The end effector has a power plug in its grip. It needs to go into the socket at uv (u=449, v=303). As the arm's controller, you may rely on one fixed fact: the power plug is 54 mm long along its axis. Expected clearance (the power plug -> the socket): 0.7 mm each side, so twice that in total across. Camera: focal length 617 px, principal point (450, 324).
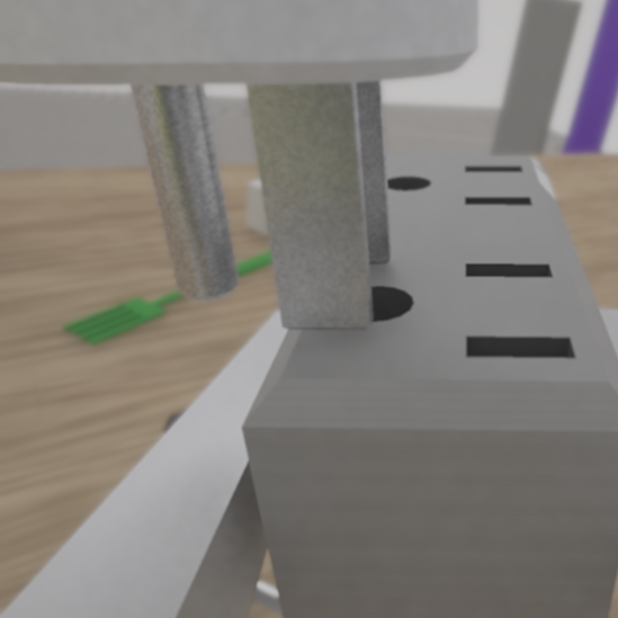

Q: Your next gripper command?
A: Tilt the power plug's back end 3° toward the viewer, pivoting on its tip. Shift the power plug 13.3 mm to the right and 3.4 mm toward the viewer. Then slide it straight in.
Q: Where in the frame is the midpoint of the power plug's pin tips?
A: (281, 291)
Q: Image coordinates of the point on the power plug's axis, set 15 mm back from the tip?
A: (252, 96)
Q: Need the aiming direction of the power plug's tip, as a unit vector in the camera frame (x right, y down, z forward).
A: [0.01, 0.89, 0.46]
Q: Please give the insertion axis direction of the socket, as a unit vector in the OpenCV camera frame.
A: [0.00, 0.86, 0.50]
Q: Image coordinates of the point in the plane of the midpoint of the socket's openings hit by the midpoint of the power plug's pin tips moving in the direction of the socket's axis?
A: (282, 296)
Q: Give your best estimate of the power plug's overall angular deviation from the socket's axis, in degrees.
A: 3
